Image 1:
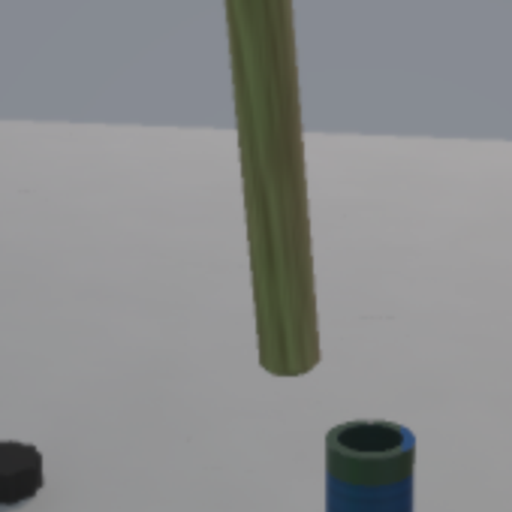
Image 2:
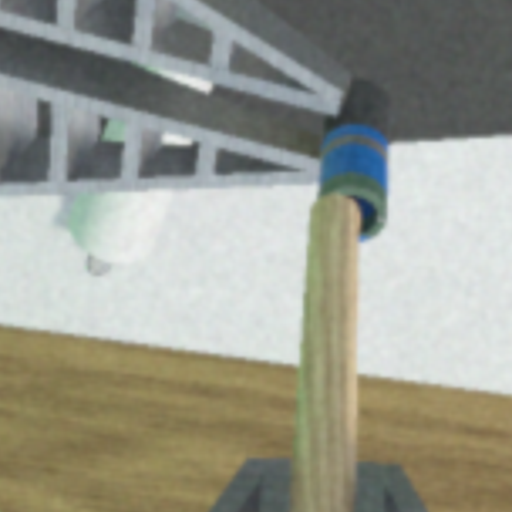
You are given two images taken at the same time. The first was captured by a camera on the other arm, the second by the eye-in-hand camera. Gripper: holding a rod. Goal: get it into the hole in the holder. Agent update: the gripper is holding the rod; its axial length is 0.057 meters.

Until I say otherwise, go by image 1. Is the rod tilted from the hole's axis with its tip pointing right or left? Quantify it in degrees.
4.3° right

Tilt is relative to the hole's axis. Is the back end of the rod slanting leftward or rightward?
It slants leftward.

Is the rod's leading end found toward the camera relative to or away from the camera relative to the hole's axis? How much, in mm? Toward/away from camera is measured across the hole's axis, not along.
2.8 mm toward

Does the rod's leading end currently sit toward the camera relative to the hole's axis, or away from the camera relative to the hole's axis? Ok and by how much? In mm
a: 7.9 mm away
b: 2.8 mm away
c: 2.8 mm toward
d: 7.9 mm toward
c
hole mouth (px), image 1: [370, 437]
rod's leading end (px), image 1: [290, 368]
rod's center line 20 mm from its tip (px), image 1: [273, 172]
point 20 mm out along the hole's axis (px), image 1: [373, 255]
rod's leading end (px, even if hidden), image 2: [334, 210]
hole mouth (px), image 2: [351, 215]
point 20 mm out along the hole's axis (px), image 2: [344, 325]
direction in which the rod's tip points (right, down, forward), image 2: [0.03, -0.52, 0.85]
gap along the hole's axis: 8.9 mm
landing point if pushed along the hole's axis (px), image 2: [338, 164]
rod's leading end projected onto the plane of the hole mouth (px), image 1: [291, 449]

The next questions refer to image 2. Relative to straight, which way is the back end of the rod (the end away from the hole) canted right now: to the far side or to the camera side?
Camera side
